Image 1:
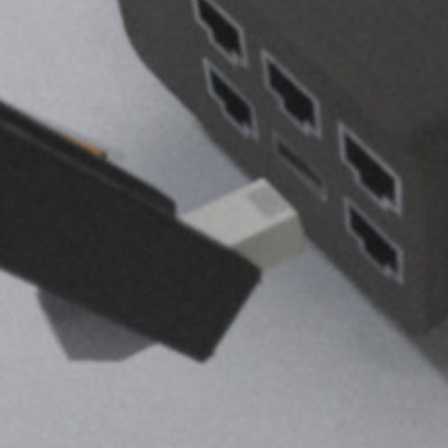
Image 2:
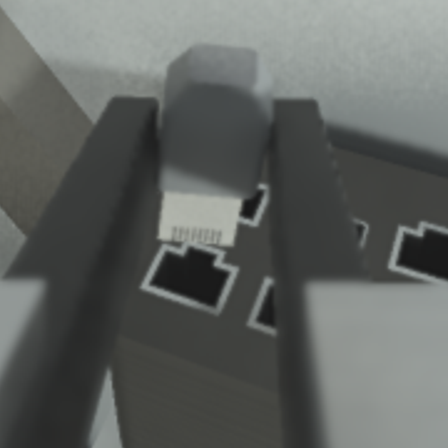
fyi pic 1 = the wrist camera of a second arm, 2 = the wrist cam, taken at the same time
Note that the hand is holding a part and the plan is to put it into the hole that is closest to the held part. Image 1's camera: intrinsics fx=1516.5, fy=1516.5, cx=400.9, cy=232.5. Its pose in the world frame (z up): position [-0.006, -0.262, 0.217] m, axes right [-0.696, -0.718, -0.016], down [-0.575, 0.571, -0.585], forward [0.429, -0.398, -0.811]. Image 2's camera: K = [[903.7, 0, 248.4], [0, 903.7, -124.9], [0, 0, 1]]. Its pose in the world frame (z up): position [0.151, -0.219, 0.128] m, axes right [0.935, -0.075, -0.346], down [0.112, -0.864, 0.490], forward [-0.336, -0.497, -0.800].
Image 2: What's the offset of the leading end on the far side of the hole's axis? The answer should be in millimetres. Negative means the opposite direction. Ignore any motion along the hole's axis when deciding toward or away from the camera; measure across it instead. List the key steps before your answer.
Image 2: leading end at (196,224), hole at (190,278)
Image 1: leading end at (286,213), hole at (369,168)
Let g be the gap along the axis, d the offset away from image 2's camera, and s the offset to the right in image 2
s ≈ 1.5 mm
In image 2 it looks 7.7 mm out along the axis: 0.57 g + 0.82 d - 0.01 s = 7.7
In image 1 it looks 13.6 mm out along the axis: 0.93 g + 0.19 d + 0.31 s = 13.6
Solving: g = 14.2 mm, d = -0.5 mm
Answer: -0.5
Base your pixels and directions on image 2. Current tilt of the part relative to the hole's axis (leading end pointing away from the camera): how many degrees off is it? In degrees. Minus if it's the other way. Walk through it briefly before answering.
Leading end at (196,224)
30 mm back along its center line: (218,96)
If it were straight, that would be at (189,87)
The difference has a component of 9.7 px nearer to the camera
At about 5.13 px/mm, that's 9.7 / 5.13 = 1.9 mm
Its back end leans asin(1.9 / 30) = 4° that way, so its leading end points further from the camera
Answer: +4
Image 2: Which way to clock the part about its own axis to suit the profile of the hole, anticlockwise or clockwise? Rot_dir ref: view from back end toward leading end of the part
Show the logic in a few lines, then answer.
Across its leading end, its midline runs from (160,221) to (232,228)
Matched to the hole, that would run from (163,210) to (230,239)
So it's rolled about 20° anticlockwise
Answer: Clockwise
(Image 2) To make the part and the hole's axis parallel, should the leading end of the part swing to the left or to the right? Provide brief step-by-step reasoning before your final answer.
Leading end at (196,224)
30 mm back along its center line: (218,96)
If it were straight, that would be at (189,87)
The difference has a component of 28.2 px to the right
At about 7.09 px/mm, that's 28.2 / 7.09 = 4.0 mm
Its back end leans asin(4.0 / 30) = 8° that way, so its leading end points to the left
Answer: Right
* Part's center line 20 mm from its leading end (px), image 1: (160,274)
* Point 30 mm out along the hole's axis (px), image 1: (201,278)
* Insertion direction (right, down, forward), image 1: [0.77, -0.52, 0.36]
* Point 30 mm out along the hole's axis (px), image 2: (183,154)
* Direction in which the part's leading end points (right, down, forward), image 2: [-0.14, 0.82, 0.56]
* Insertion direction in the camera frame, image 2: [0.00, 0.85, 0.52]
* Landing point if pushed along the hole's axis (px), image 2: (199,280)
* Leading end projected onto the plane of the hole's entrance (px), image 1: (363,163)
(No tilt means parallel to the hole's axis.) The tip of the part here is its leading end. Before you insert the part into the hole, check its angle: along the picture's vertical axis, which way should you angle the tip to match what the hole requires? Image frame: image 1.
Up
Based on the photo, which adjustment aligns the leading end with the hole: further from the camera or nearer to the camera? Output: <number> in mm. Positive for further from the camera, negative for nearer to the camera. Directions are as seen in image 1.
-1.0
